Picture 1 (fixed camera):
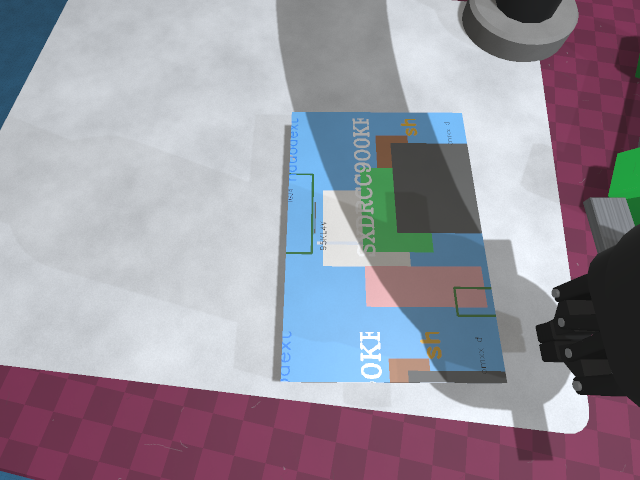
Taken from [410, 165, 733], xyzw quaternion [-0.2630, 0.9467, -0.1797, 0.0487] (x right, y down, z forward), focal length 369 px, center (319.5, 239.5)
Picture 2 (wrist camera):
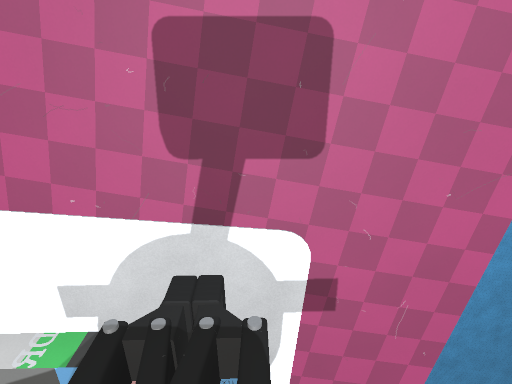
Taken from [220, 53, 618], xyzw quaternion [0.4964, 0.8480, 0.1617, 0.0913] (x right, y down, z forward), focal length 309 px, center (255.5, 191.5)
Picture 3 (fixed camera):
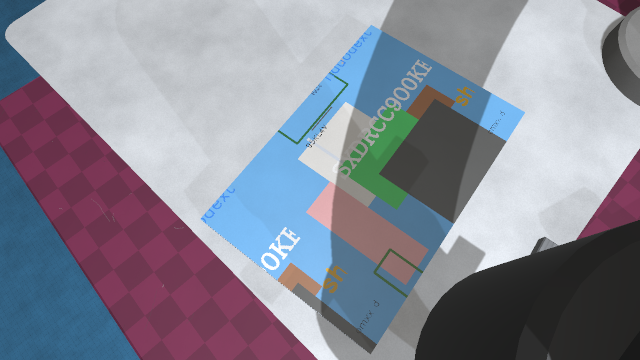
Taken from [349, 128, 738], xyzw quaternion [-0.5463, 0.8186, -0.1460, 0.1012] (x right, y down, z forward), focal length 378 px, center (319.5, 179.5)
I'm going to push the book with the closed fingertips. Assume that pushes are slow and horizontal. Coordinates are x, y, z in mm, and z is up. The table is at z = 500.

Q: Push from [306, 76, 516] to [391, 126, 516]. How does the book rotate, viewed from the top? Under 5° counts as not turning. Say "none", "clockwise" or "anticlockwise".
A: clockwise
